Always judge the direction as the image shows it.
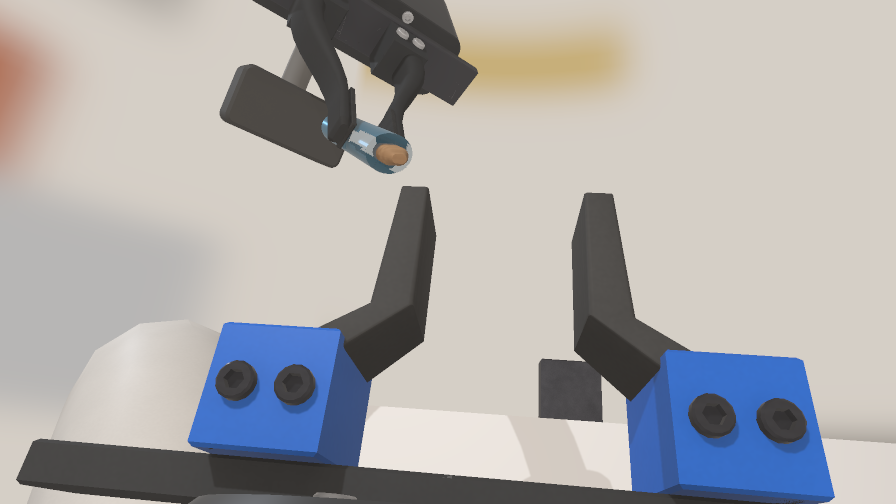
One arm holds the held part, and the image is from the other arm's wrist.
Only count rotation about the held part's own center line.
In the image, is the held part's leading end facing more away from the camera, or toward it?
toward
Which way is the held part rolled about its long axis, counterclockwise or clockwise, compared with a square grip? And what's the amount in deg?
21.4° counterclockwise
